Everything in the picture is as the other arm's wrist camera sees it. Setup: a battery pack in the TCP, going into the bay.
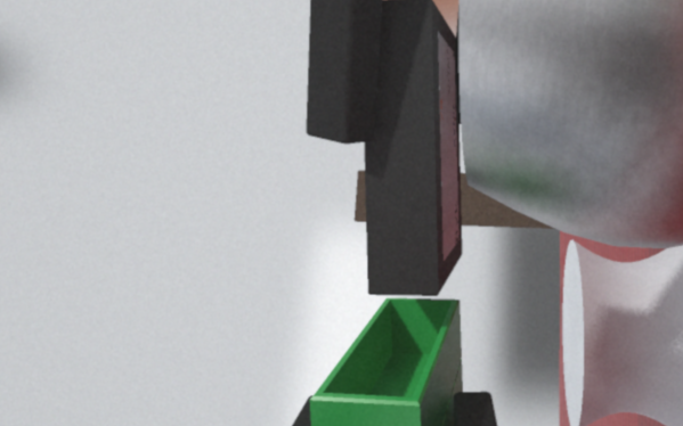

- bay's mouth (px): (398, 338)
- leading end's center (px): (422, 272)
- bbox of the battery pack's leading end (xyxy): [367, 255, 462, 296]
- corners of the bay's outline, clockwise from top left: (390, 299), (452, 301), (412, 397), (322, 392)
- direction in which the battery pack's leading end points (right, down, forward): [0.02, 1.00, 0.00]
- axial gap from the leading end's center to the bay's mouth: 0.68 cm
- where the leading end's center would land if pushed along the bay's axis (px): (423, 303)
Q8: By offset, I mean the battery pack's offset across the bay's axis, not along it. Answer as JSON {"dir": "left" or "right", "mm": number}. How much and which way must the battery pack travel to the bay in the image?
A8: {"dir": "left", "mm": 5.3}
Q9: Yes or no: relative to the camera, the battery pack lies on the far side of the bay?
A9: Yes
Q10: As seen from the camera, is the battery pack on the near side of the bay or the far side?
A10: far
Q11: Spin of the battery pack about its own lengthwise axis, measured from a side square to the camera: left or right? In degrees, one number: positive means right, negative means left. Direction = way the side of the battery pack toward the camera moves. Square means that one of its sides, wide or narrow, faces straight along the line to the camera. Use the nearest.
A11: -11
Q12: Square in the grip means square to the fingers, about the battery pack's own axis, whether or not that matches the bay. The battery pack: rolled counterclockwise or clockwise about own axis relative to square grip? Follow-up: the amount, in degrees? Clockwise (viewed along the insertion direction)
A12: counterclockwise, 29°
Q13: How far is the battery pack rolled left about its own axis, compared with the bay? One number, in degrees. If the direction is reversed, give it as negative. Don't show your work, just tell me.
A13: -1
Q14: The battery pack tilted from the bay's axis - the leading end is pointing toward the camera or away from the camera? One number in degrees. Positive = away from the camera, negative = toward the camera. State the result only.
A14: -5
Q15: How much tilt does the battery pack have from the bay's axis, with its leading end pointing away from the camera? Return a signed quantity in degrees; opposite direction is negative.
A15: -5
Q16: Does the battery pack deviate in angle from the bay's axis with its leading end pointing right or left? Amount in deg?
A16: left, 1°
